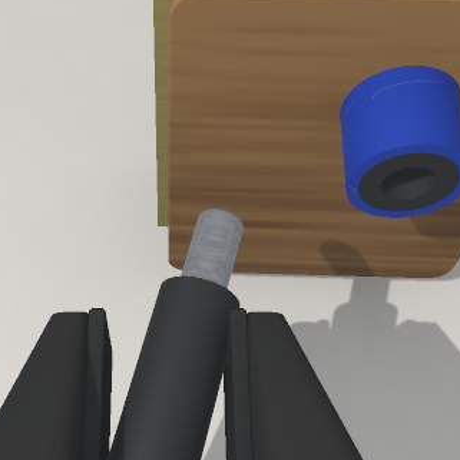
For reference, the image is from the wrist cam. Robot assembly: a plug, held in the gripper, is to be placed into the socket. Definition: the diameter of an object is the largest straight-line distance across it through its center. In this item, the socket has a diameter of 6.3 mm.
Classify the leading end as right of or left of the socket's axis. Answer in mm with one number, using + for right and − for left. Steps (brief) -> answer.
Leading end at (222, 217), socket at (408, 183)
Gap along the axis ≈ 3.2 mm
Pushed straight in, it lands at (222, 195)
Its miss has a component of 186.4 px left
Scale that way ≈ 8.65 px/mm
Offset = 186.4 / 8.65 = 21.5 mm
Final answer: -21.5
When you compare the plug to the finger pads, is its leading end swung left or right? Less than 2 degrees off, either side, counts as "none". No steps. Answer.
Right
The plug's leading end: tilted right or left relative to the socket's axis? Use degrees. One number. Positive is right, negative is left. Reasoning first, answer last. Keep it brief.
Leading end at (222, 217)
20 mm back along its center line: (179, 369)
If it were straight, that would be at (221, 374)
The difference has a component of 41.0 px left
At about 9.15 px/mm, that's 41.0 / 9.15 = 4.5 mm
Its rear end leans asin(4.5 / 20) = 13° that way, so its leading end points right
Final answer: 13
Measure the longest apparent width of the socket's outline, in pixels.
57 px
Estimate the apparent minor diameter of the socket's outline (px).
31 px
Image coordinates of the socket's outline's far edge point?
(406, 199)
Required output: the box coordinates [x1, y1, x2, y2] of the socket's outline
[380, 167, 436, 199]
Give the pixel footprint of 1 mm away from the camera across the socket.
5.1
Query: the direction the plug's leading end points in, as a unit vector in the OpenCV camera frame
[0.26, -0.88, 0.39]
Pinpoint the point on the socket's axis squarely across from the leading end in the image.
(411, 206)
